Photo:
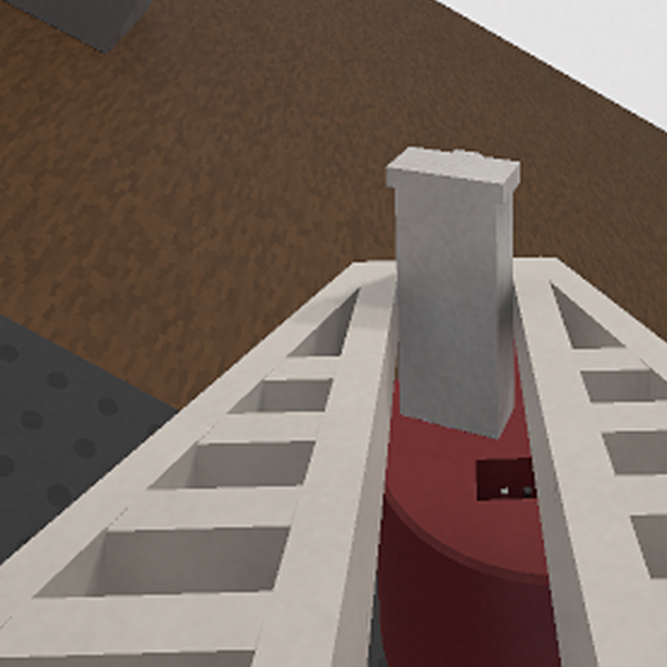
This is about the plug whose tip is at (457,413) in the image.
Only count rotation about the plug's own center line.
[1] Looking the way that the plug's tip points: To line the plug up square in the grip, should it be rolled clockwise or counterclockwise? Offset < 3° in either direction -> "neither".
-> Counterclockwise
